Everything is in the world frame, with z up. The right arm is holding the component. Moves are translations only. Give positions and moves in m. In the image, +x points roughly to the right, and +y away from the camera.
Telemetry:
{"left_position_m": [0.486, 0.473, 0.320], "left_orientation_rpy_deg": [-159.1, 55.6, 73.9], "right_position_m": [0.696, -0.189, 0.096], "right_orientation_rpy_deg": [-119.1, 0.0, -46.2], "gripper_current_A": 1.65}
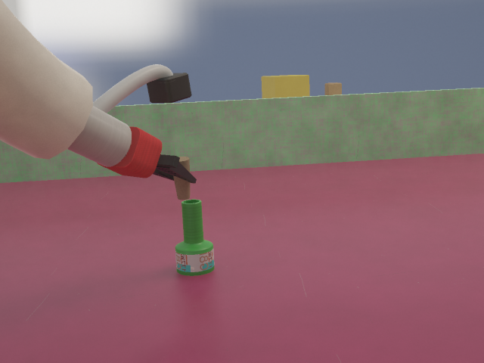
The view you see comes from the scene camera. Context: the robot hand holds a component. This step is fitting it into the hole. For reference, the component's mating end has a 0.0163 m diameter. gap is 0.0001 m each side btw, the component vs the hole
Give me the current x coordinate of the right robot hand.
0.696 m
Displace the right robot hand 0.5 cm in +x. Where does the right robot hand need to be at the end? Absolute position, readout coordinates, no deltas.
[0.701, -0.189, 0.096]
